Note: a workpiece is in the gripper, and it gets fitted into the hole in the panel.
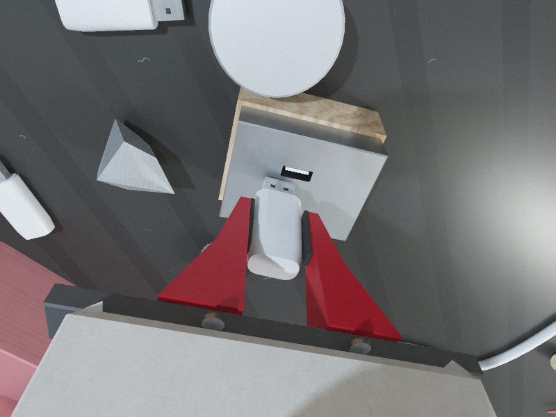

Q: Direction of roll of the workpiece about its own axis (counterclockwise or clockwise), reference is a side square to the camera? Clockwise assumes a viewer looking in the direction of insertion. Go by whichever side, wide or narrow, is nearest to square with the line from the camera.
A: Clockwise
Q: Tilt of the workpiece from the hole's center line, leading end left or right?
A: Right
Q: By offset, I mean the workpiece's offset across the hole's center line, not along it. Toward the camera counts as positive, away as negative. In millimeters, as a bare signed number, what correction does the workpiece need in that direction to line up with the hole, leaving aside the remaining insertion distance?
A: 3.3
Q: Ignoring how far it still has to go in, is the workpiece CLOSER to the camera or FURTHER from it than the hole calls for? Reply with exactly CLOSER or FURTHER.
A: FURTHER
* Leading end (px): (278, 184)
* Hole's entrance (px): (296, 173)
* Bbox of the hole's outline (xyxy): [280, 165, 313, 182]
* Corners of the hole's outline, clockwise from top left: (283, 165), (313, 171), (309, 182), (280, 175)
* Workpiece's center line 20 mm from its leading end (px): (276, 214)
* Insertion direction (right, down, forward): [0.00, -0.62, 0.78]
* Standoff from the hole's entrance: 2.2 mm
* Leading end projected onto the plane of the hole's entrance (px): (278, 181)
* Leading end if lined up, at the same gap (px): (296, 176)
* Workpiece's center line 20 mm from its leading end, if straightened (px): (278, 215)
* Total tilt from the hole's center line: 2°
